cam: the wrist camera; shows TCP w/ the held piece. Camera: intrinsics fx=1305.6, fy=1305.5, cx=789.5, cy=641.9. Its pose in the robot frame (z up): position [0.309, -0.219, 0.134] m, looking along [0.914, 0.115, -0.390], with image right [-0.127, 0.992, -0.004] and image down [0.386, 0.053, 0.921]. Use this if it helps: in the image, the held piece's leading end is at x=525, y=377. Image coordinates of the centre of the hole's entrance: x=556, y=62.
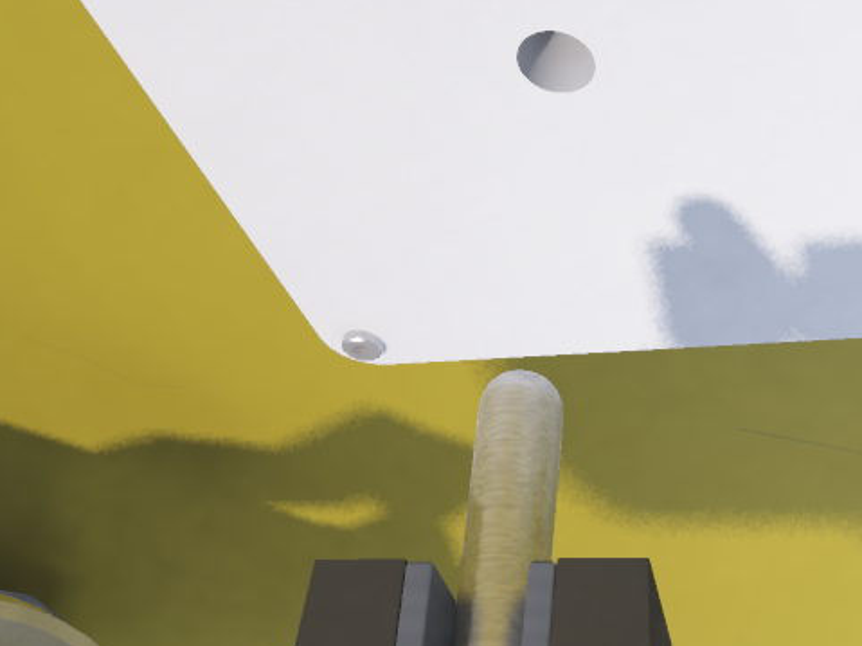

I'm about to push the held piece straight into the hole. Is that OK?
Yes. It's lined up and straight, so guide it straight in.

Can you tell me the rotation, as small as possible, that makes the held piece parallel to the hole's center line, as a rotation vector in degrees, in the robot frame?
[0, 0, 0]

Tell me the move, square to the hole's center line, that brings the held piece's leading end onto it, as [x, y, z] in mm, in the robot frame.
[0.1, 0.0, 0.0]

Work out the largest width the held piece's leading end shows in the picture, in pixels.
38 px

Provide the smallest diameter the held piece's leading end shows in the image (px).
21 px

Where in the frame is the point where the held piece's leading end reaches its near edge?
x=526, y=367

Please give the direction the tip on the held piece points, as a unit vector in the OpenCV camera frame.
[0.00, -0.92, 0.39]

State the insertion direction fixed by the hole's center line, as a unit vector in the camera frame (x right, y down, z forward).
[0.00, -0.92, 0.39]

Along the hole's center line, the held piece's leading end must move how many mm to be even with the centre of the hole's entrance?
39 mm

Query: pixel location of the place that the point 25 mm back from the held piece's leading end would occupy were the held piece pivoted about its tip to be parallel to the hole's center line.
x=500, y=626

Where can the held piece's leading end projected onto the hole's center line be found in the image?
x=525, y=378

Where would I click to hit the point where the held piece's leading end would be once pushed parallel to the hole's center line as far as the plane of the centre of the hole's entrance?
x=556, y=62

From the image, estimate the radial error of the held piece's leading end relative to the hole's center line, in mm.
0 mm
